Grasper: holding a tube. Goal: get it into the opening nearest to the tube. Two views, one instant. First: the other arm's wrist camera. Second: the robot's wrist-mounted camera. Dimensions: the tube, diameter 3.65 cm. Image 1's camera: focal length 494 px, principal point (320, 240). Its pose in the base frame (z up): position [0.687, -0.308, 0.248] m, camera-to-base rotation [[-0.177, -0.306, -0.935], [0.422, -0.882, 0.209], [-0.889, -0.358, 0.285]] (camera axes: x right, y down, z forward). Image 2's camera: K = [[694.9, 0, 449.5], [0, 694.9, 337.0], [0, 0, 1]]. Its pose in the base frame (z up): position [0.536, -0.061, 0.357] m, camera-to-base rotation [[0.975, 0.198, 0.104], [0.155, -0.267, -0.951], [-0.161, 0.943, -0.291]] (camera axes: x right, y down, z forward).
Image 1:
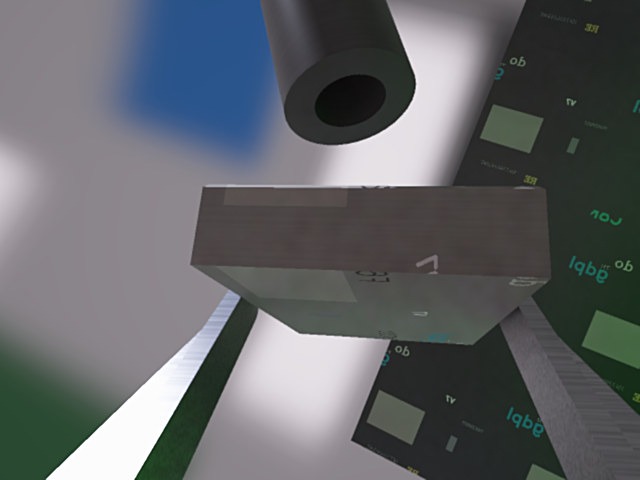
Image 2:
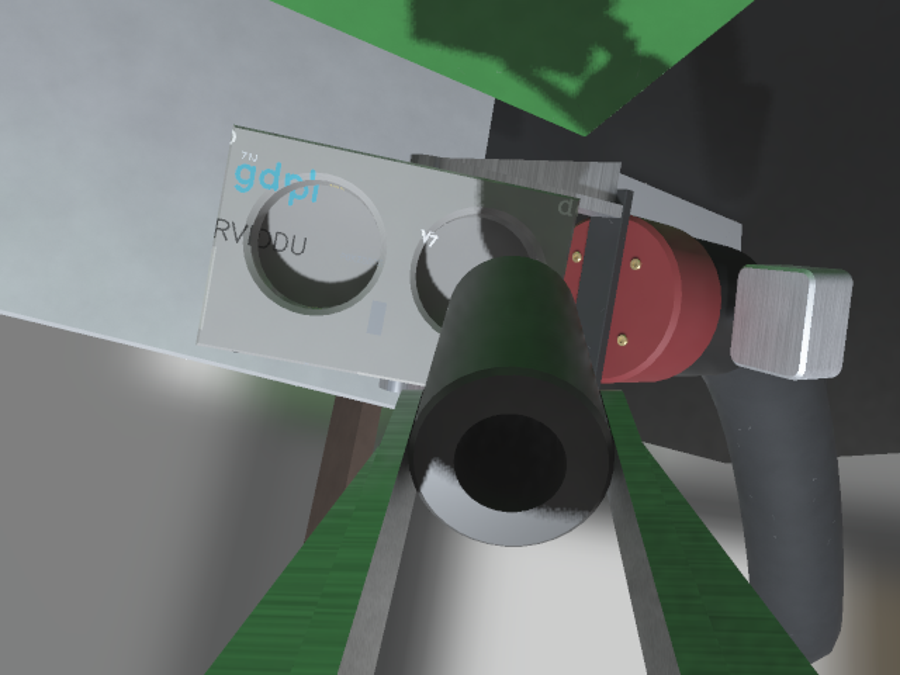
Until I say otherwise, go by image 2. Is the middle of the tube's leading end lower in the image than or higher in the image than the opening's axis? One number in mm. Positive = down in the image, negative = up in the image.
11.7
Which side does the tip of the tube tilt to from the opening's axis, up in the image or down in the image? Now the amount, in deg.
Up, 15 degrees
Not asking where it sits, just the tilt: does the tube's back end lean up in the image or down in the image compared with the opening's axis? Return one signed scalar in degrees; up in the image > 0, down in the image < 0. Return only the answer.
-15
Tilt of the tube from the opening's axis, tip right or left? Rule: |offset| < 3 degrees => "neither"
Right
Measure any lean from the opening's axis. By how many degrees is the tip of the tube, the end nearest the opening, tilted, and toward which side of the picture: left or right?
10° to the right
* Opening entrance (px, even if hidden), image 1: (385, 228)
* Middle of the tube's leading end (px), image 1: (350, 102)
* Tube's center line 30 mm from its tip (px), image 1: (328, 26)
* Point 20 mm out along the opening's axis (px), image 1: (388, 159)
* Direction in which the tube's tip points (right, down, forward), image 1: [0.20, 0.87, -0.44]
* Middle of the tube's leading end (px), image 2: (511, 318)
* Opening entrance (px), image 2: (479, 277)
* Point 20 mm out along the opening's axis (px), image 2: (487, 277)
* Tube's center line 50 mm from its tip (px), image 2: (510, 393)
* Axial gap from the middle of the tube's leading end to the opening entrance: 33.6 mm
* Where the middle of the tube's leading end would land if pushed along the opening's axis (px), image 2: (493, 312)
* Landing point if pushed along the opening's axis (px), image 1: (342, 218)
